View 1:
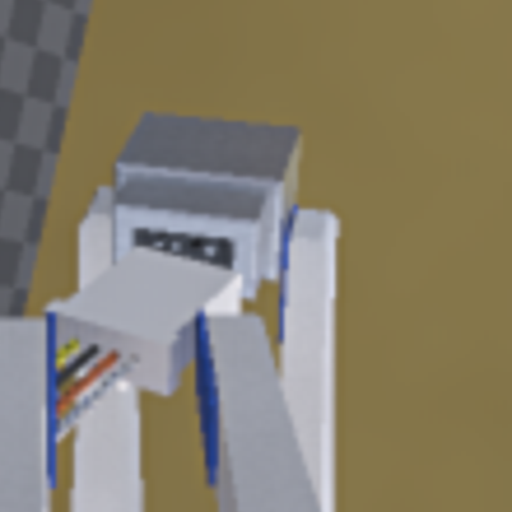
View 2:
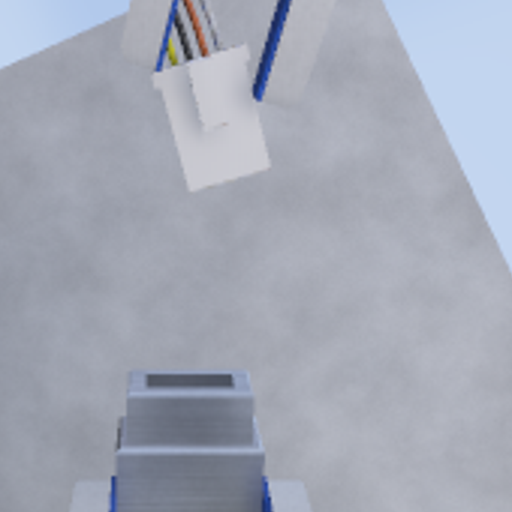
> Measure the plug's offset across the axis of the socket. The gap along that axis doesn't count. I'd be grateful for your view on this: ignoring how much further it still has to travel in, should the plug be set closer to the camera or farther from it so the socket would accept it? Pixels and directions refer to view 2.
closer
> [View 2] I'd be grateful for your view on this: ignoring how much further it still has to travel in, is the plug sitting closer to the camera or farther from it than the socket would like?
farther
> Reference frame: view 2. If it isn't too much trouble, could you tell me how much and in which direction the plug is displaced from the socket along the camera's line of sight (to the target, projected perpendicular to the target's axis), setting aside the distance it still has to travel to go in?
11.1 mm away from the camera
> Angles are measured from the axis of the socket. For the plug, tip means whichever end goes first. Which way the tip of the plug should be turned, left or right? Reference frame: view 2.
It should be turned to the left.
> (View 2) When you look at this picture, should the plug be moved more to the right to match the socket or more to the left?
left
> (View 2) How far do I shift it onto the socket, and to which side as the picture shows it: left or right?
4.7 mm to the left
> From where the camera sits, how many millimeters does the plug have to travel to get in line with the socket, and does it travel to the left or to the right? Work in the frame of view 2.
4.7 mm, to the left
